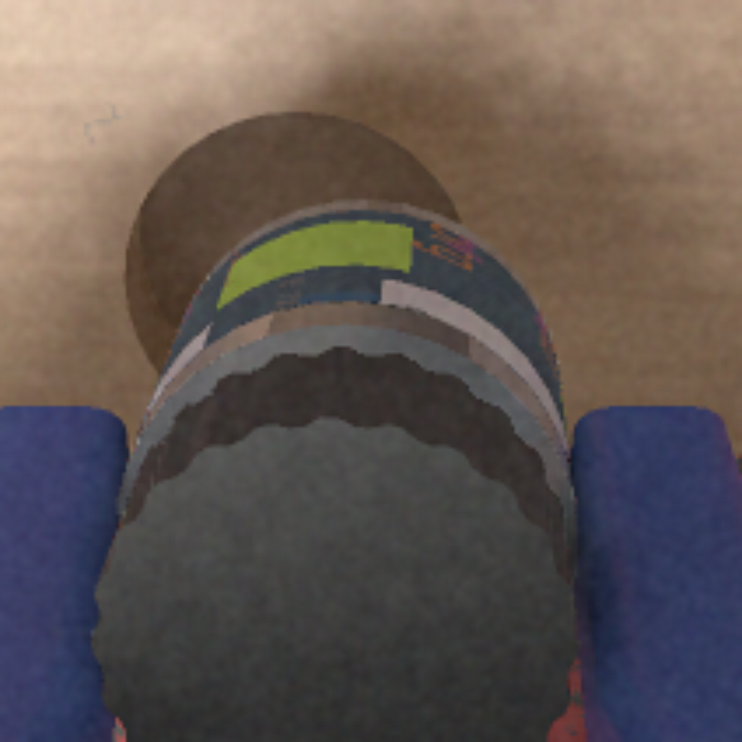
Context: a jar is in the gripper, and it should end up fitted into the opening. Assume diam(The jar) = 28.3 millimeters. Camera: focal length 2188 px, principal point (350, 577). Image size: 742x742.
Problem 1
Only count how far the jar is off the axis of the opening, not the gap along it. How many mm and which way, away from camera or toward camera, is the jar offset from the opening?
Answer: 2 mm toward the camera.

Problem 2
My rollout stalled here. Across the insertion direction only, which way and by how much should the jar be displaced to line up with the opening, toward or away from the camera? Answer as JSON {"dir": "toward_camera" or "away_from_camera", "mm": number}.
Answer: {"dir": "away_from_camera", "mm": 2}

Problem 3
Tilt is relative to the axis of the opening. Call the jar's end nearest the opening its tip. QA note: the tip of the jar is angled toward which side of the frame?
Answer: Right

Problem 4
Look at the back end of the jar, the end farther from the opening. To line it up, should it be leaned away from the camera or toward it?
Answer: Away

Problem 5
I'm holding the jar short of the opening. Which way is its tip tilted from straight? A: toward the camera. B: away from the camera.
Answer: B

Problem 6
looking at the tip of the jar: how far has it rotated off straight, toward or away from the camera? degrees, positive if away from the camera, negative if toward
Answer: +2°

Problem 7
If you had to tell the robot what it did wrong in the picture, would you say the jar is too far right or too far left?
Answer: I'd say it's too far right.
